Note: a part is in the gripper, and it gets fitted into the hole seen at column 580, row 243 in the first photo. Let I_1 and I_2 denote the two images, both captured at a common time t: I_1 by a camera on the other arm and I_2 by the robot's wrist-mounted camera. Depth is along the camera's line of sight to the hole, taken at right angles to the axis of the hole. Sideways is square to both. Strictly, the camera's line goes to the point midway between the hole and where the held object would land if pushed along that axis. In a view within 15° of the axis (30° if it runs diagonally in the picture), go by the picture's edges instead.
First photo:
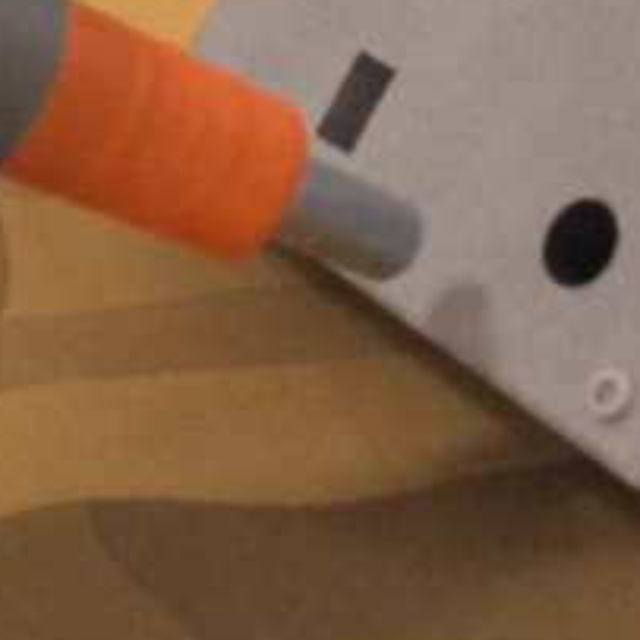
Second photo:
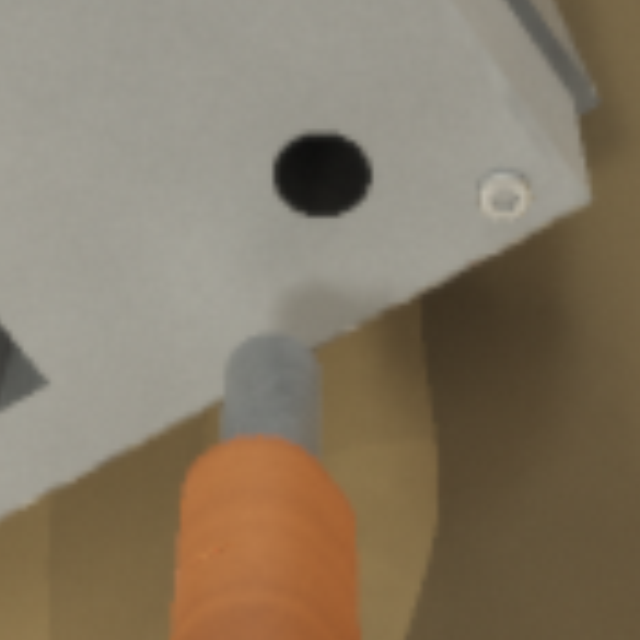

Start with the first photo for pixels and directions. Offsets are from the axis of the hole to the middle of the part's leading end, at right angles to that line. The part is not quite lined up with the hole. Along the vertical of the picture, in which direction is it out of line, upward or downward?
Downward
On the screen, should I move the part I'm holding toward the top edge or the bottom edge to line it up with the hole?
top
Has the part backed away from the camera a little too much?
Yes
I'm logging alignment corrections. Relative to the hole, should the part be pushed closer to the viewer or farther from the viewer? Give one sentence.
It should be pushed closer to the viewer.
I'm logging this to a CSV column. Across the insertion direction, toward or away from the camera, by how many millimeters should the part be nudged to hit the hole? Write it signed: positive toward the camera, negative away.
10.6
